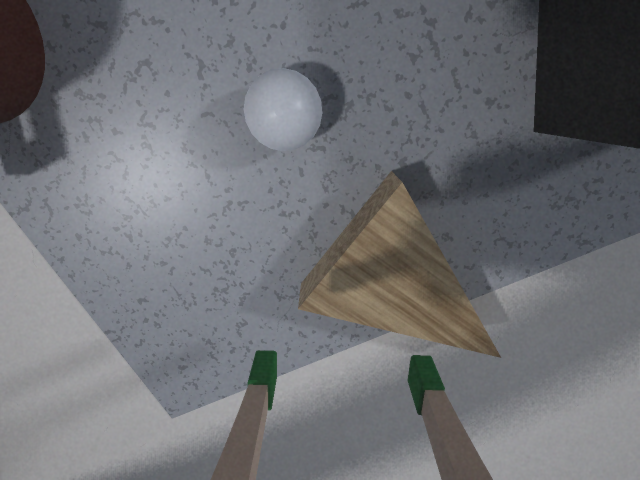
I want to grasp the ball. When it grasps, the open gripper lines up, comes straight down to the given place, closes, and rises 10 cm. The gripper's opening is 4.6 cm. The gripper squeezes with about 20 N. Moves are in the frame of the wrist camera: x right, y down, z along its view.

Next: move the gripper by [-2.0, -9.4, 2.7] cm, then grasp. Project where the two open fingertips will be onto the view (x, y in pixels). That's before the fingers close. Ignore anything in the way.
[235, 118] and [345, 122]

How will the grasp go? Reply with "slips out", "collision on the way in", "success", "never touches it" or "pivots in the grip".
success

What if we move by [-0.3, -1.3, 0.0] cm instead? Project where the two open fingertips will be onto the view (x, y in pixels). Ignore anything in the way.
[269, 328] and [400, 332]

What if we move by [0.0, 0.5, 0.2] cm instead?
[277, 377] and [407, 381]

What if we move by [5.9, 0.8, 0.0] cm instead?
[446, 385] and [578, 389]

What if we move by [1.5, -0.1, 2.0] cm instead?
[320, 345] and [435, 348]
